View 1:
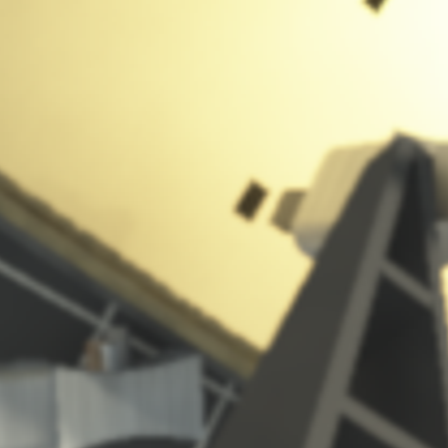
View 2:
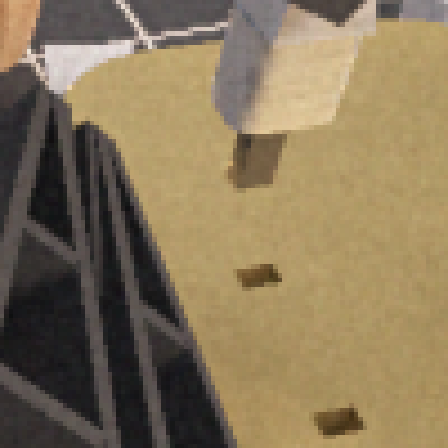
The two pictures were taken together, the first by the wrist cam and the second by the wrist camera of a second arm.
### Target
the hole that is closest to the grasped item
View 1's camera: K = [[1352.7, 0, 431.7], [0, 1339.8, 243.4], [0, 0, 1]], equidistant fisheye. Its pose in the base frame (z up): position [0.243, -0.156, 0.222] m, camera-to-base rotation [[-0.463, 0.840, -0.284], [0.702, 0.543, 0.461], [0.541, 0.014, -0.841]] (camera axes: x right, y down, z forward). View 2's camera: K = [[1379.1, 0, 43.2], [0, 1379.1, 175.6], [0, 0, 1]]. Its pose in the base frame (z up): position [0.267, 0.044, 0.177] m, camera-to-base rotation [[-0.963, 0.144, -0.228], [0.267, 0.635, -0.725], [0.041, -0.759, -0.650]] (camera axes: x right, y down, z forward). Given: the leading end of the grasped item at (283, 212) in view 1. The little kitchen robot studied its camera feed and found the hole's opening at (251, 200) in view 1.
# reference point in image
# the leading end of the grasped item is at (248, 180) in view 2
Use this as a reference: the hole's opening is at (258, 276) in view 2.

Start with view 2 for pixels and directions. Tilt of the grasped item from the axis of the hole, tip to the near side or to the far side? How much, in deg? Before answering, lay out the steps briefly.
Tip at (248, 180)
20 mm back along its center line: (283, 67)
If it were straight, that would be at (269, 63)
The difference has a component of 1.4 px to the near side
At about 4.46 px/mm, that's 1.4 / 4.46 = 0.3 mm
Its tail end leans asin(0.3 / 20) = 1° that way, so its tip points to the far side
So: Far side, 1°
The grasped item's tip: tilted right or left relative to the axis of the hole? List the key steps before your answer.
Tip at (248, 180)
20 mm back along its center line: (283, 67)
If it were straight, that would be at (269, 63)
The difference has a component of 14.1 px right
At about 7.84 px/mm, that's 14.1 / 7.84 = 1.8 mm
Its tail end leans asin(1.8 / 20) = 5° that way, so its tip points left
So: Left
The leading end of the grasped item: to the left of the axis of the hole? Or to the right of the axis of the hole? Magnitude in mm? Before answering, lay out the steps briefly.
Tip at (248, 180), hole at (258, 276)
Gap along the axis ≈ 17.7 mm
Pushed straight in, it lands at (232, 271)
Its miss has a component of 26.7 px left
Scale that way ≈ 6.9 px/mm
Offset = 26.7 / 6.9 = 3.9 mm
So: Left, 3.9 mm
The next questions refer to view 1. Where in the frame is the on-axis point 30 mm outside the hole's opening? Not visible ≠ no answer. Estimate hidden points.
(347, 197)
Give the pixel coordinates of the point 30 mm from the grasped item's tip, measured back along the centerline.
(412, 203)
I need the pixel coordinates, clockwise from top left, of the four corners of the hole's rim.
(251, 176), (271, 191), (251, 225), (230, 210)
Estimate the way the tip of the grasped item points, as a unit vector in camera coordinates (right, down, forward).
[-0.61, 0.01, 0.79]
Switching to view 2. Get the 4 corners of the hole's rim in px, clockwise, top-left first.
(233, 270), (272, 263), (283, 282), (243, 289)
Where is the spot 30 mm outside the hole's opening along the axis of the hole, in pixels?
(290, 114)
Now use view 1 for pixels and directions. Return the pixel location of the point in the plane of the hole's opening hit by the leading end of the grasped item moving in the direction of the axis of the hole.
(230, 212)
